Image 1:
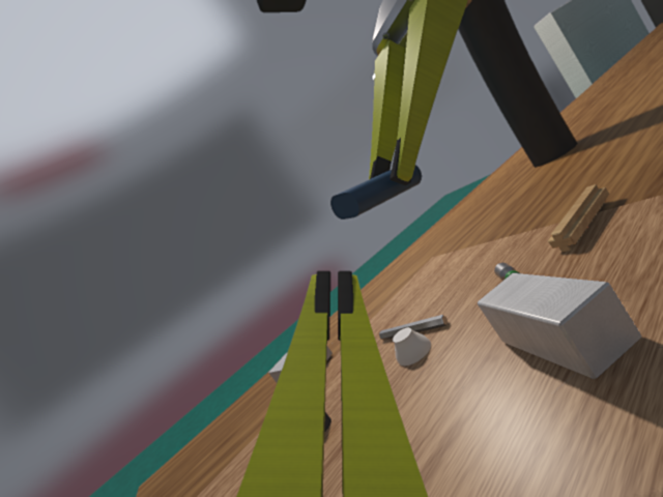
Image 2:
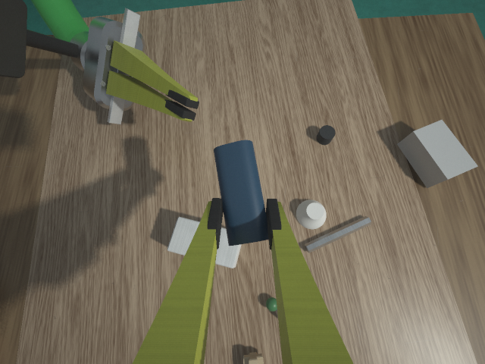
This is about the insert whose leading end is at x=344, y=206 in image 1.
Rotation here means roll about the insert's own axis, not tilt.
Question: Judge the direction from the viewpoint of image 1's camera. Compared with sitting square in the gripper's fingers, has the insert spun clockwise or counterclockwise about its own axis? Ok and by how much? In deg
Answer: clockwise, 14°
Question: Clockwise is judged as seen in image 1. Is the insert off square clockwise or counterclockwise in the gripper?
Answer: clockwise
